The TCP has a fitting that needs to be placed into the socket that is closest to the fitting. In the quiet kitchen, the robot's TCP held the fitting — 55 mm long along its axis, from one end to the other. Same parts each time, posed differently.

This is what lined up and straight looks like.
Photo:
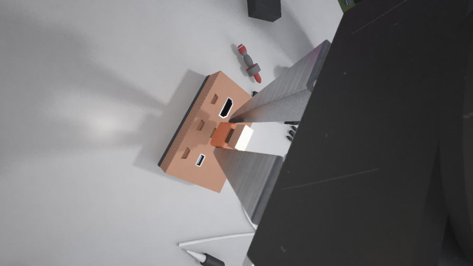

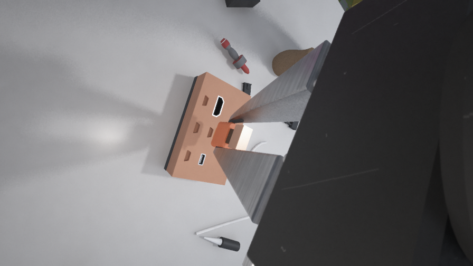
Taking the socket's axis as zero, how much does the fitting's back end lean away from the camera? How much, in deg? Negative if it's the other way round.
0.0
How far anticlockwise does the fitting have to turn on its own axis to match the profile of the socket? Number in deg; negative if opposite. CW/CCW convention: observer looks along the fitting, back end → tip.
+3.9
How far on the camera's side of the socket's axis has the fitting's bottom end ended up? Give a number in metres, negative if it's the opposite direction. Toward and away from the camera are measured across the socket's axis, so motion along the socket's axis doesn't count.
+0.002
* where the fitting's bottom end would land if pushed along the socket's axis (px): (208, 132)
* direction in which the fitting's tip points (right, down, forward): [-0.55, -0.08, 0.83]

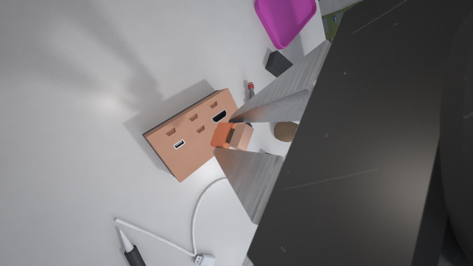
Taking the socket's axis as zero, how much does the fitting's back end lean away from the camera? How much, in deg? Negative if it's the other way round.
+2.6
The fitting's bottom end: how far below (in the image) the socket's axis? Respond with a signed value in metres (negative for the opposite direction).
+0.003
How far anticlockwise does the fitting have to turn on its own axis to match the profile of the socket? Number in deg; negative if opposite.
-32.0
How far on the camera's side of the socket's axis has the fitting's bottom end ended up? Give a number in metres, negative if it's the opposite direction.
+0.001
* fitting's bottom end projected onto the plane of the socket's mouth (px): (199, 131)
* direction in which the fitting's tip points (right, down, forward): [-0.60, -0.04, 0.80]

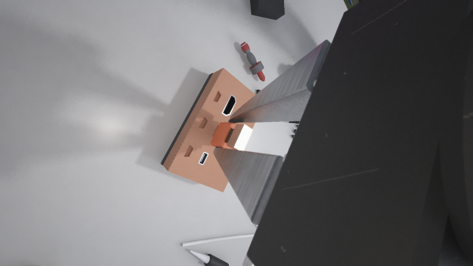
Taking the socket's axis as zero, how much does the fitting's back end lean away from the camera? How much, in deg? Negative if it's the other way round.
0.0
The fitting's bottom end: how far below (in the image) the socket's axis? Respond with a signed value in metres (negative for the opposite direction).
+0.003
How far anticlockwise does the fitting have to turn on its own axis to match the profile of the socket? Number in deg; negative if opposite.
-0.7
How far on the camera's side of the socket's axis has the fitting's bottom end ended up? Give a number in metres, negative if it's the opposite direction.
+0.001
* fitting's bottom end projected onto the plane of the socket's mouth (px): (216, 133)
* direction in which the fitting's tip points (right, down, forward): [-0.53, -0.06, 0.84]

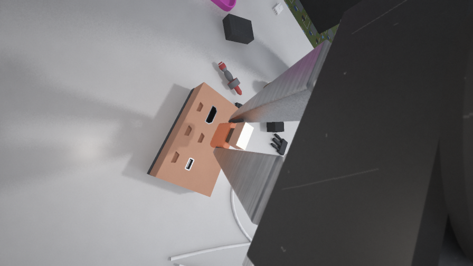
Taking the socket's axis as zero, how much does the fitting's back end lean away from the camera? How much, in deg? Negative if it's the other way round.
-3.2
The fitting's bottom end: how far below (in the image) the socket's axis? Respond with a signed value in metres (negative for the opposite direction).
-0.001
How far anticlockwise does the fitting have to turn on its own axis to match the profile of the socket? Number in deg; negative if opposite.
-1.0
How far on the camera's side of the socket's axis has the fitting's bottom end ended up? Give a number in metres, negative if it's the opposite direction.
-0.005
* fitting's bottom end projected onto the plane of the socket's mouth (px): (204, 136)
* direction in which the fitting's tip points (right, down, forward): [-0.58, 0.00, 0.82]

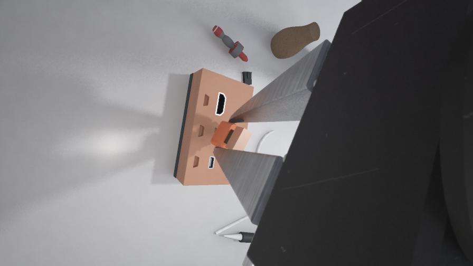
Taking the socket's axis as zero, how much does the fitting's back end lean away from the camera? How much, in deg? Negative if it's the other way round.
-2.9
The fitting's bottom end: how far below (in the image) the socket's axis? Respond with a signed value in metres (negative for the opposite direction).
-0.002
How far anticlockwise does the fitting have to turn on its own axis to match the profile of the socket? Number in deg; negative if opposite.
+19.4
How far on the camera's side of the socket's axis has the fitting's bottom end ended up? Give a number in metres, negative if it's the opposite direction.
+0.001
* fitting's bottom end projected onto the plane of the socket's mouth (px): (216, 131)
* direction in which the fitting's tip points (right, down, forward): [-0.49, -0.16, 0.85]

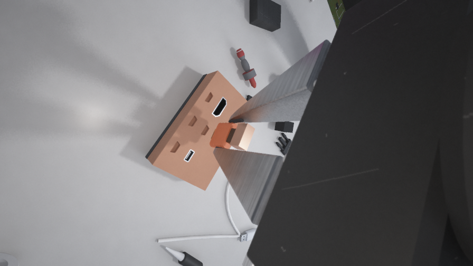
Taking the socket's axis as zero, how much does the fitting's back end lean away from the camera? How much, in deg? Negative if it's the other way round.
+1.6
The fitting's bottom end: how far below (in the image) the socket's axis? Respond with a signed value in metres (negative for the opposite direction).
+0.002
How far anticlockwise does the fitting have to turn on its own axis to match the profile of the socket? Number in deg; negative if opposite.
-5.7
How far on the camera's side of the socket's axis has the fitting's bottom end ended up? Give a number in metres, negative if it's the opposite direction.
-0.005
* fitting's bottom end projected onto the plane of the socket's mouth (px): (208, 133)
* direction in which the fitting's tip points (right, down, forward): [-0.63, -0.03, 0.78]

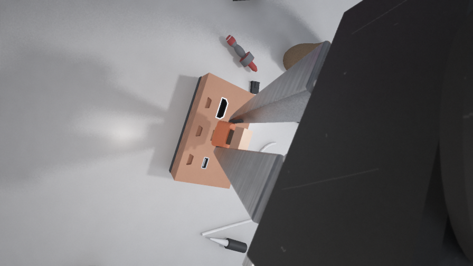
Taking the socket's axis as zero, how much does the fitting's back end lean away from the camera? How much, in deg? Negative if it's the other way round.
+7.1
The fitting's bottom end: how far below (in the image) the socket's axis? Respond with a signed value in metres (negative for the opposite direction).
-0.004
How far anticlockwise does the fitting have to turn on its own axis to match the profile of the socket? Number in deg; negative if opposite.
+0.1
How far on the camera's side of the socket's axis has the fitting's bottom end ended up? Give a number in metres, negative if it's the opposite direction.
+0.004
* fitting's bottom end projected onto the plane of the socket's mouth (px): (212, 131)
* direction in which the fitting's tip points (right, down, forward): [-0.57, -0.15, 0.81]
